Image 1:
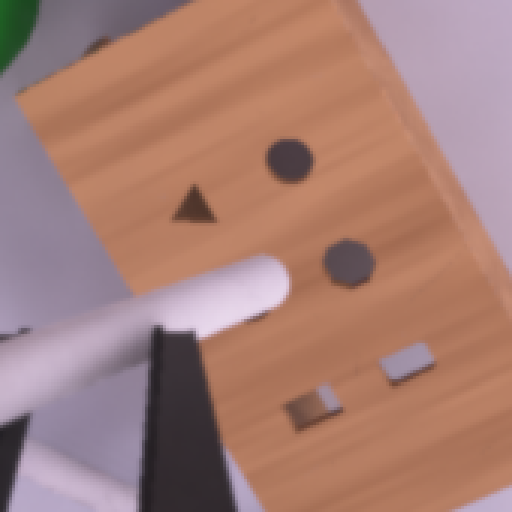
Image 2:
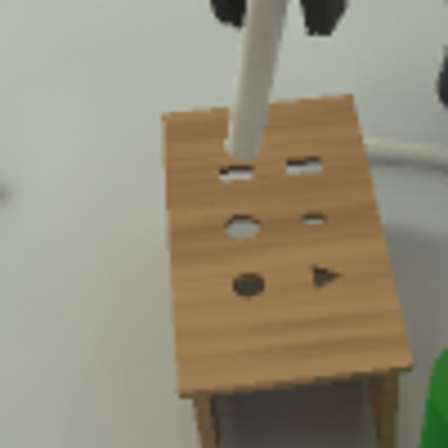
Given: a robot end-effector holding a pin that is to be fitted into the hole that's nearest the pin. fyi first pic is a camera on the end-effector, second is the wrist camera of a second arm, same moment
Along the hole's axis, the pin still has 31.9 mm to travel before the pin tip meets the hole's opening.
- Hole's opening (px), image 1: (289, 161)
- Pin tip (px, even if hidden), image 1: (265, 281)
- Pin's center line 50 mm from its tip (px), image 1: (46, 364)
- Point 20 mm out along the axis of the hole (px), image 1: (276, 218)
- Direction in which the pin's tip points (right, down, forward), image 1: [0.37, 0.00, 0.93]
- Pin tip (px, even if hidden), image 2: (243, 148)
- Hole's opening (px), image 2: (249, 284)
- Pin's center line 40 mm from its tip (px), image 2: (265, 15)
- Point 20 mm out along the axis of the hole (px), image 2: (241, 207)
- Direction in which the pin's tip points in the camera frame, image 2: [-0.16, 0.43, 0.89]
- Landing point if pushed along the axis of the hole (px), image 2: (255, 275)
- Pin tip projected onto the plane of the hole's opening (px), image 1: (288, 180)
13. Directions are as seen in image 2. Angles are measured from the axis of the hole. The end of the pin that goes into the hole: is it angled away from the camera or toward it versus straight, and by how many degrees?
Away from the camera, 20°
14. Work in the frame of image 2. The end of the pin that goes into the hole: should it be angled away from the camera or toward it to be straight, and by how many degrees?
Toward the camera, 20°
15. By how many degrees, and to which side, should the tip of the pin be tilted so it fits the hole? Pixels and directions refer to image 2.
7° to the right
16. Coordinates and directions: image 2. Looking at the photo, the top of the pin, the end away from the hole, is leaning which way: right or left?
right
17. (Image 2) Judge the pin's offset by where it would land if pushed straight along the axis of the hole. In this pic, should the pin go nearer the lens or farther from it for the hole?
Nearer
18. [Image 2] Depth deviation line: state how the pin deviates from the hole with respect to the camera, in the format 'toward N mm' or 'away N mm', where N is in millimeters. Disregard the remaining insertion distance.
away 2.2 mm
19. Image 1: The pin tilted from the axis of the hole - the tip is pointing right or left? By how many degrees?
Right, 18 deg
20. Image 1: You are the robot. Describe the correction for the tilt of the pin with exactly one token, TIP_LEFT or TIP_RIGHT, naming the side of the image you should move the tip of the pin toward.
TIP_LEFT
